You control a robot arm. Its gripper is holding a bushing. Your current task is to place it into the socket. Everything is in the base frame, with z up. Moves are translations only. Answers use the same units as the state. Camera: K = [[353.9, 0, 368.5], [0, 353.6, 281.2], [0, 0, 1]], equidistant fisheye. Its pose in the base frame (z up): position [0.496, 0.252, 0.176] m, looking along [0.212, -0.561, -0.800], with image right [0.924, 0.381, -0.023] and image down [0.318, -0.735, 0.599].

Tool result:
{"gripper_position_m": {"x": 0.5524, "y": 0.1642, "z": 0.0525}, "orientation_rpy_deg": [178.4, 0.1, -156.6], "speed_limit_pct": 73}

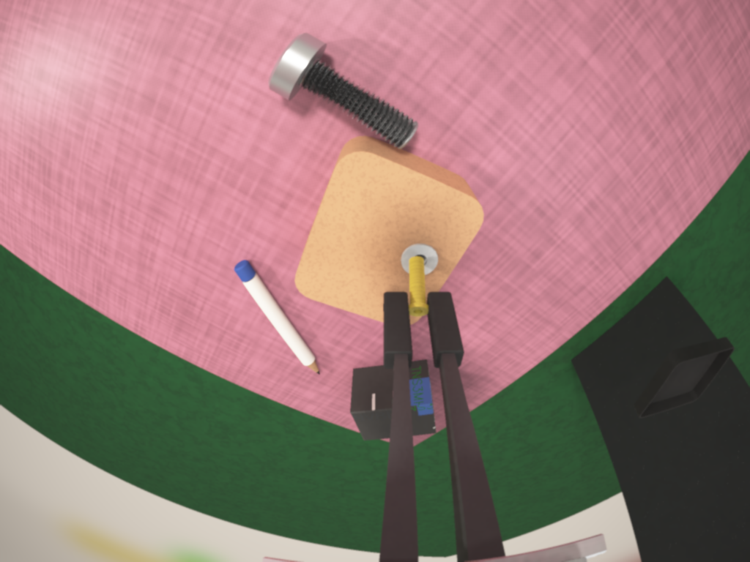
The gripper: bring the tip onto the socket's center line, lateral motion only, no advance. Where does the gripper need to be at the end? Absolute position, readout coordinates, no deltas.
{"x": 0.5552, "y": 0.1629, "z": 0.0525}

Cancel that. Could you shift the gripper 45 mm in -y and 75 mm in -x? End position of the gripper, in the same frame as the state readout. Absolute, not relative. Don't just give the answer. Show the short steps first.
Now at {"x": 0.5524, "y": 0.1642, "z": 0.0525}
Move by {"x": -0.0750, "y": -0.0450, "z": 0.0000}
x: 0.5524 - 0.0750 = 0.4774
y: 0.1642 - 0.0450 = 0.1192
z: 0.0525 + 0.0000 = 0.0525
Answer: {"x": 0.4774, "y": 0.1192, "z": 0.0525}
